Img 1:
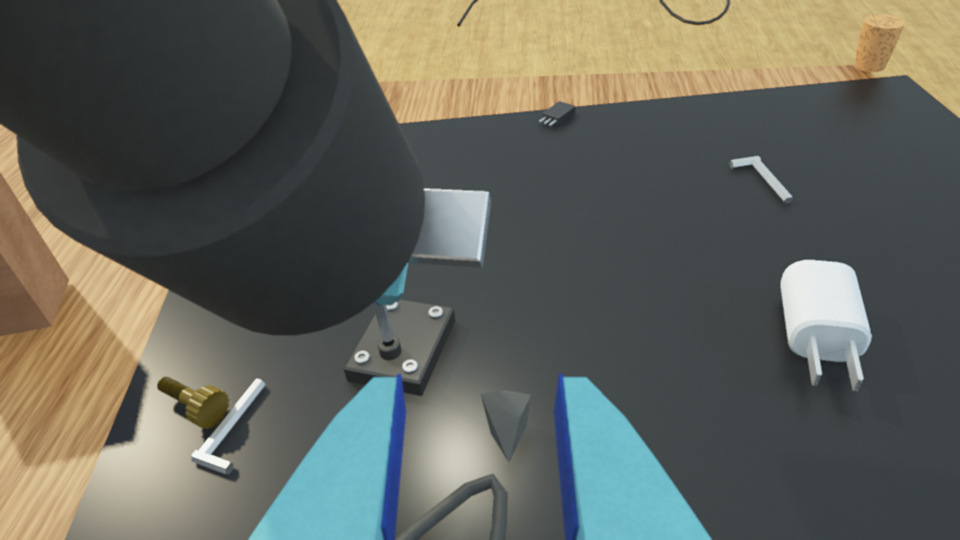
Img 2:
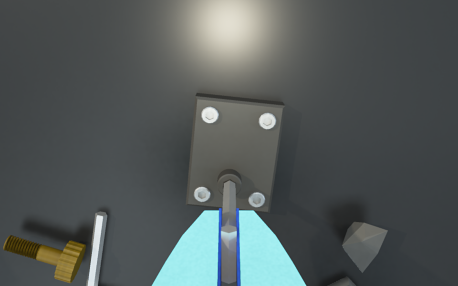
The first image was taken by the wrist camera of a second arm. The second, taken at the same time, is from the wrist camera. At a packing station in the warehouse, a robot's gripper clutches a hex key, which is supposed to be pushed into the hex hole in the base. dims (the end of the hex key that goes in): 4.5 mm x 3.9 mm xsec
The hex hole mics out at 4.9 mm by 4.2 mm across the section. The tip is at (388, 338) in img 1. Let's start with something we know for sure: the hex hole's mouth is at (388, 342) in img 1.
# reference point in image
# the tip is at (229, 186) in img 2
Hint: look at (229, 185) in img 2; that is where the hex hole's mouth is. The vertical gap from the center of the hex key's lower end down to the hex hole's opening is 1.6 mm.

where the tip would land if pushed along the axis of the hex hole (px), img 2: (229, 184)
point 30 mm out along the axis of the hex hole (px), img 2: (229, 226)
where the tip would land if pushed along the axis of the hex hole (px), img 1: (388, 341)
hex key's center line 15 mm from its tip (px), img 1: (380, 309)

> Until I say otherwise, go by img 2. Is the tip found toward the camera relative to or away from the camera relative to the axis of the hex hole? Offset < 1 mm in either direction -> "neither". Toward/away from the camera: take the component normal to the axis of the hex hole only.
neither

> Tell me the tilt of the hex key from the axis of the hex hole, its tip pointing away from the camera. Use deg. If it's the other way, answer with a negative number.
0
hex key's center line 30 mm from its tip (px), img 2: (229, 228)
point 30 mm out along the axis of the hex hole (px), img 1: (374, 282)

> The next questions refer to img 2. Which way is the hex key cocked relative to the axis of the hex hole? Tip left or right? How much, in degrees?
0°
